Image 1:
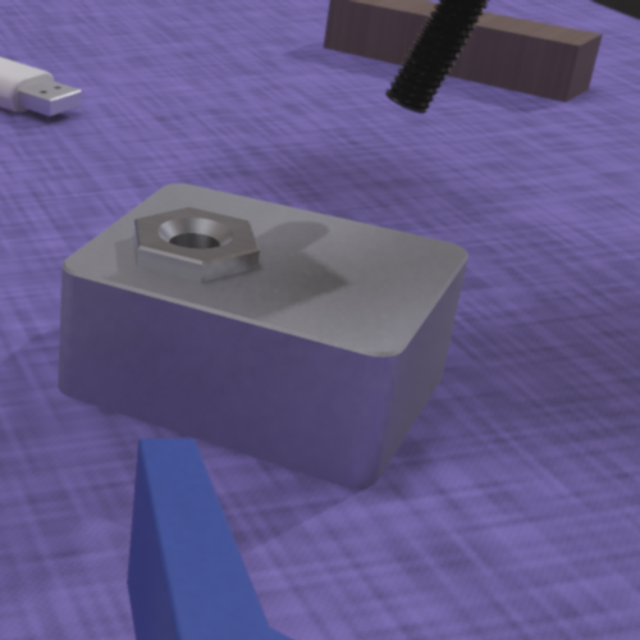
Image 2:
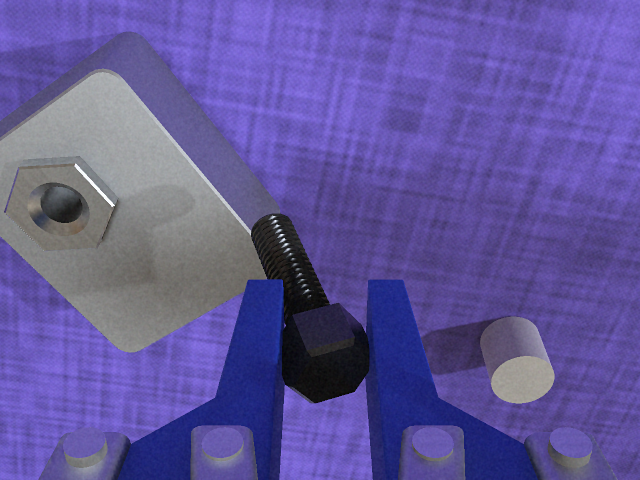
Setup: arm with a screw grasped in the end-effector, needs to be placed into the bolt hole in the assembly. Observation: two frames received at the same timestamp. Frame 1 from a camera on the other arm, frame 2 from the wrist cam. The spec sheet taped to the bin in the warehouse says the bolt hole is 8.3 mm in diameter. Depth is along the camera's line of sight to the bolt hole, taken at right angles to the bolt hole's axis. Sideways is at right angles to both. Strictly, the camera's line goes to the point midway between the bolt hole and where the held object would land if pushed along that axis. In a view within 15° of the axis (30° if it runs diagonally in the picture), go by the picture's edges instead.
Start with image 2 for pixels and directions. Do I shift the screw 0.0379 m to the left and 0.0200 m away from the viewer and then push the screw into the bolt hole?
No. Swing the screw's rear end 20° to the left, pivoting on its tip. Then make that move, and slide it straight in.
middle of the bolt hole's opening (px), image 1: (195, 232)
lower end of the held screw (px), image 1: (405, 103)
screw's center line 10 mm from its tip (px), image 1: (436, 49)
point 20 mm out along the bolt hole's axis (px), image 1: (206, 113)
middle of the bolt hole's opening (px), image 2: (58, 209)
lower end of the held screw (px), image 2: (271, 229)
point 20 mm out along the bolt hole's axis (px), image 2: (25, 266)
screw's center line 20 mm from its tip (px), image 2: (304, 307)
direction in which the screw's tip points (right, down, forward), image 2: [-0.31, -0.63, 0.71]
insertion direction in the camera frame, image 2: [0.00, -0.53, 0.85]
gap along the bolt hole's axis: 0.0145 m
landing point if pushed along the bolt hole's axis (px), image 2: (275, 191)
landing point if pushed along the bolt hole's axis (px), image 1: (390, 183)
